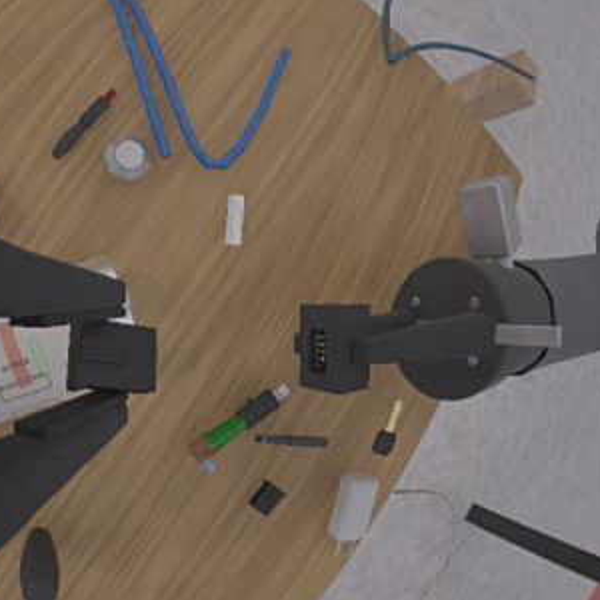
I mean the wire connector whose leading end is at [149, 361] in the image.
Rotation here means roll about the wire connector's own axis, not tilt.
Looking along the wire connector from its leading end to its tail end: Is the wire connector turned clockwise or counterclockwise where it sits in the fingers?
clockwise

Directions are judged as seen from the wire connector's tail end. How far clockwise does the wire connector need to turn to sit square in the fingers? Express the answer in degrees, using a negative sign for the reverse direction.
+16
